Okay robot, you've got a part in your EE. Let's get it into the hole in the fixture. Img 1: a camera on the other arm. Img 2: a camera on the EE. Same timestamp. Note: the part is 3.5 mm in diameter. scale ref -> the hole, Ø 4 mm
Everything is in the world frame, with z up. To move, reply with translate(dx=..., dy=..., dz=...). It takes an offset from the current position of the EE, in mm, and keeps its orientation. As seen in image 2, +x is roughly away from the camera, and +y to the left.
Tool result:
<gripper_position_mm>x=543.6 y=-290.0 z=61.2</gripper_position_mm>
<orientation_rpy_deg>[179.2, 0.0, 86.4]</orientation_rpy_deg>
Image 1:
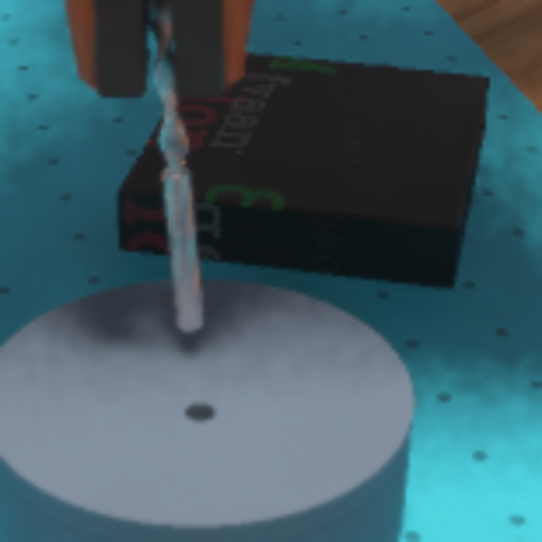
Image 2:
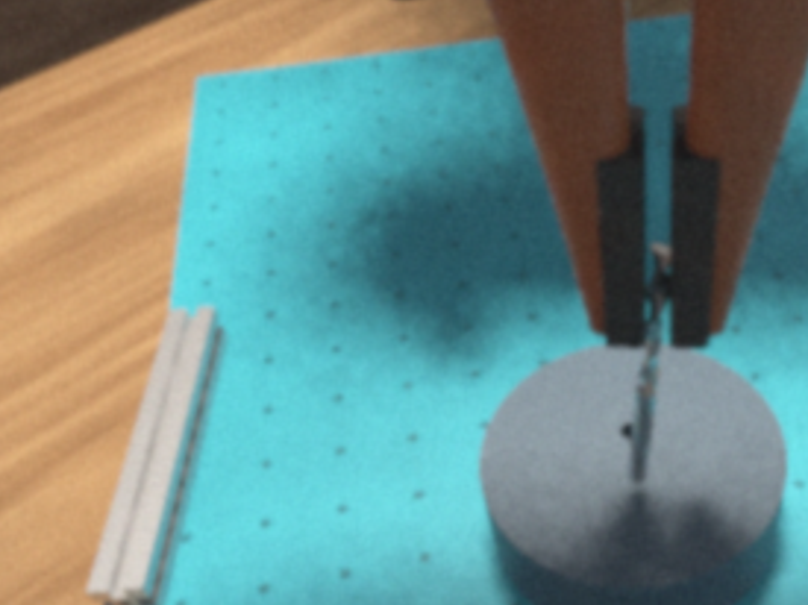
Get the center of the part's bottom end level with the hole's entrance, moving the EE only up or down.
translate(dx=0.0, dy=0.0, dz=-4.4)
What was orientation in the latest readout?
[179.2, 0.0, 86.4]
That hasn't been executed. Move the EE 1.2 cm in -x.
translate(dx=-12.0, dy=0.0, dz=0.0)
